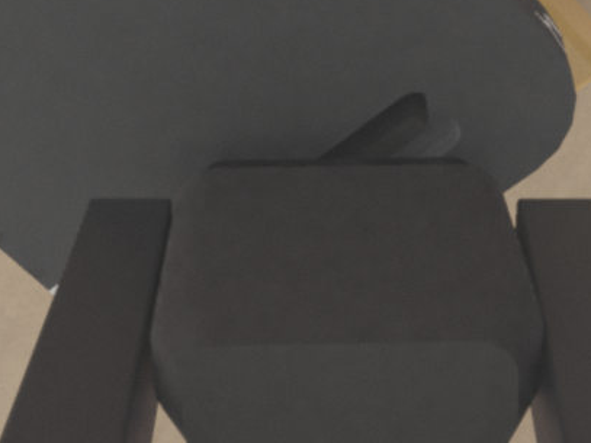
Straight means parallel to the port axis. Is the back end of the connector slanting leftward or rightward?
It slants rightward.
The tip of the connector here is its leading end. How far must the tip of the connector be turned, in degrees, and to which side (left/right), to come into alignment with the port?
1.7 degrees, right
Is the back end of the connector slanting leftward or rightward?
It slants rightward.
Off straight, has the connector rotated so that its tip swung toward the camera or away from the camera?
Away from the camera
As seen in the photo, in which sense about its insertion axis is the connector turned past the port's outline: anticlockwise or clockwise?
clockwise
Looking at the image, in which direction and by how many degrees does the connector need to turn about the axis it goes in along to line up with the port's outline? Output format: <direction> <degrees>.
counterclockwise 40.8
